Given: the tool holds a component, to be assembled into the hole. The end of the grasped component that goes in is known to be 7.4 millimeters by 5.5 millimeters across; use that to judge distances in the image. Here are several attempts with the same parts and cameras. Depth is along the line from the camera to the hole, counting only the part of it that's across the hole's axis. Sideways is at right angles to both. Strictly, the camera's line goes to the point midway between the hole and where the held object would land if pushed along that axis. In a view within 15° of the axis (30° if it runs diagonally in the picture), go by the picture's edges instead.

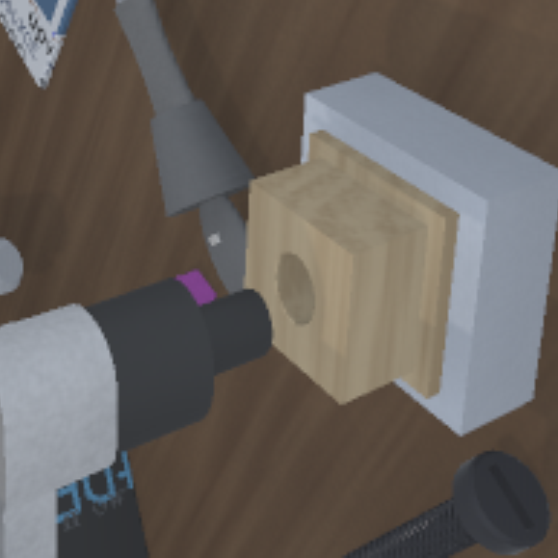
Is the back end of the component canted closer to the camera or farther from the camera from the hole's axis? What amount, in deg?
farther, 2.0°
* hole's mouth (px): (294, 289)

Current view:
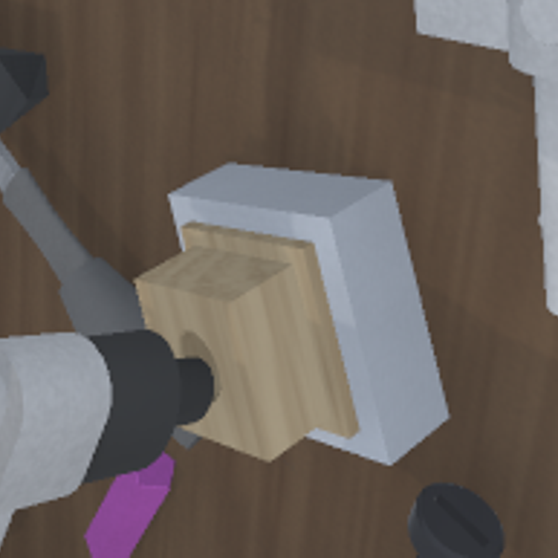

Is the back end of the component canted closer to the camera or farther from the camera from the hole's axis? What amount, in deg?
closer, 17.0°
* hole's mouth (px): (198, 366)

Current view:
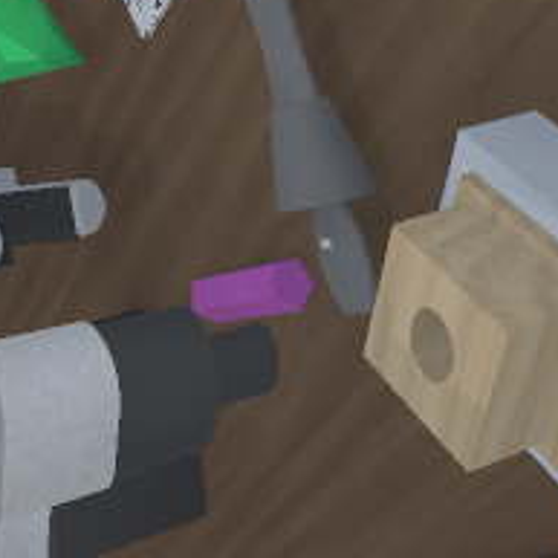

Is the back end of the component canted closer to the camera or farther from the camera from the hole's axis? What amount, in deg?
closer, 2.1°

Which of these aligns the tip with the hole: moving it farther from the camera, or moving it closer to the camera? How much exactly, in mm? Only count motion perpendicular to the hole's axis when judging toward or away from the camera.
closer, 10 mm
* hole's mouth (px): (429, 345)

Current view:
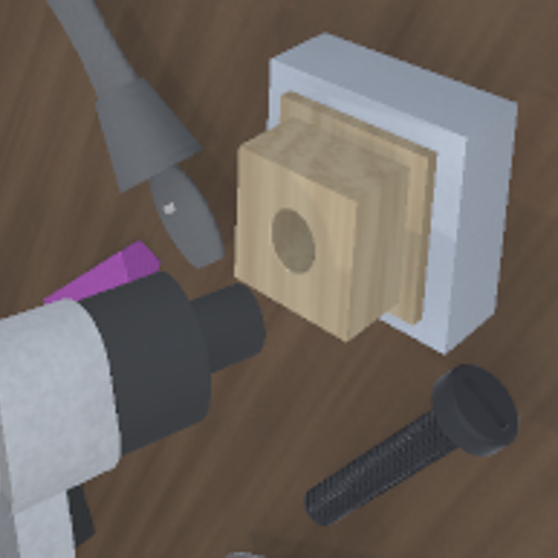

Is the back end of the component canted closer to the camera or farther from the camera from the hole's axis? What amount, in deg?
farther, 7.0°

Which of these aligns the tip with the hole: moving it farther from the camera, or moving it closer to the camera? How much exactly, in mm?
farther, 1 mm
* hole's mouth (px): (291, 241)

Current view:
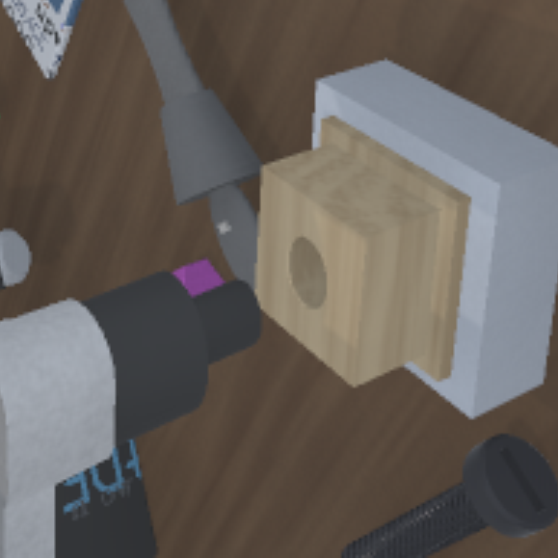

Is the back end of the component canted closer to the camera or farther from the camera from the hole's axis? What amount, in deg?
closer, 0.3°

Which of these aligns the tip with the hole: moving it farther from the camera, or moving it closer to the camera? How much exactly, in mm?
closer, 3 mm
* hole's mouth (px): (306, 273)

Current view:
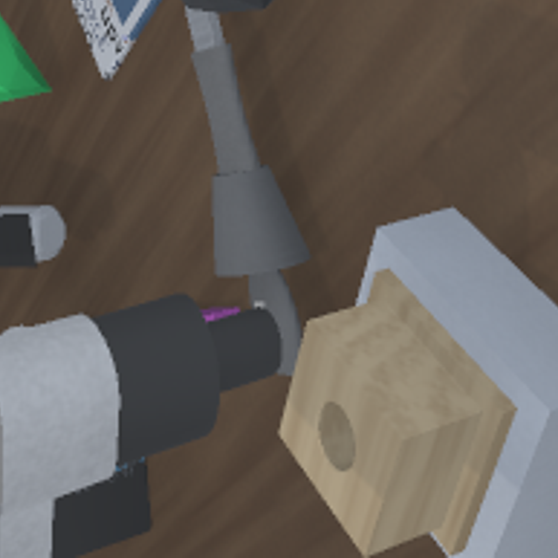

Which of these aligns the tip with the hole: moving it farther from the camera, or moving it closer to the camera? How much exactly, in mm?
farther, 7 mm
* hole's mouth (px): (335, 436)

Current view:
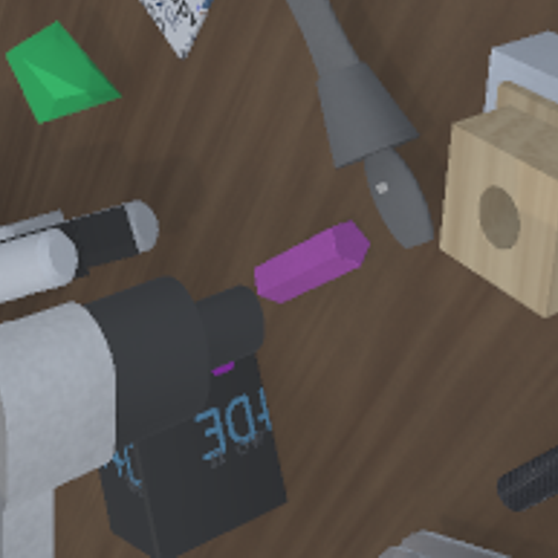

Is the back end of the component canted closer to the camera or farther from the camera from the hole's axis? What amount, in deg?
0.0°

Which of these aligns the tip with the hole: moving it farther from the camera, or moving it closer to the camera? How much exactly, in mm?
0 mm
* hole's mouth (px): (497, 218)

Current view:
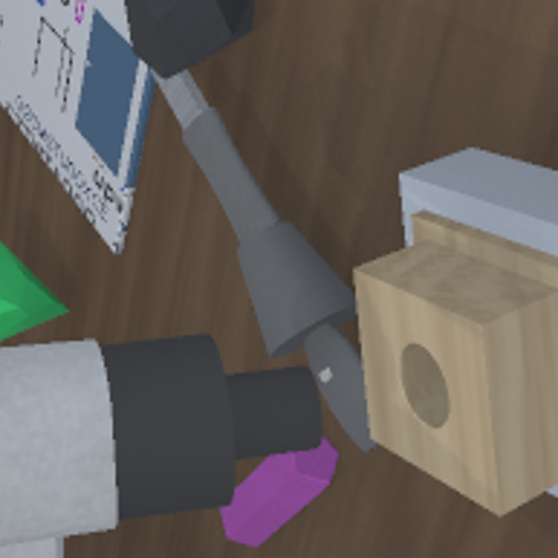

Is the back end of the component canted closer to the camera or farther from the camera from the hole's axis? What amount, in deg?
farther, 14.3°

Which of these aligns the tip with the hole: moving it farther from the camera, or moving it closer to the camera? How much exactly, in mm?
closer, 4 mm
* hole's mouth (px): (422, 385)
